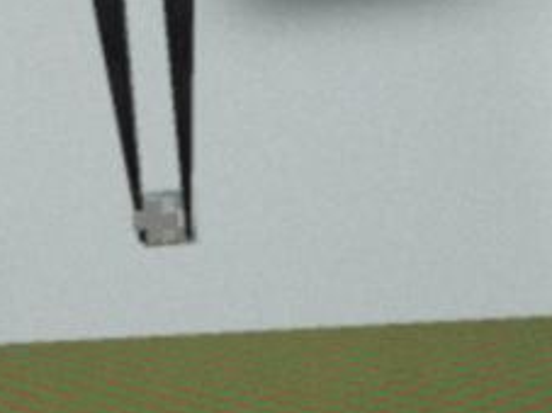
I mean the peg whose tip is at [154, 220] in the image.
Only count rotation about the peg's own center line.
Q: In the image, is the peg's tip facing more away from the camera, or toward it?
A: toward
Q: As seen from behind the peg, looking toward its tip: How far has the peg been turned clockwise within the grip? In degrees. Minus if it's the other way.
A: 0
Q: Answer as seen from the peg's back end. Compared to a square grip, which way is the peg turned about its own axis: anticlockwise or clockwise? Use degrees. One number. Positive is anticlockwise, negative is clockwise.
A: 0
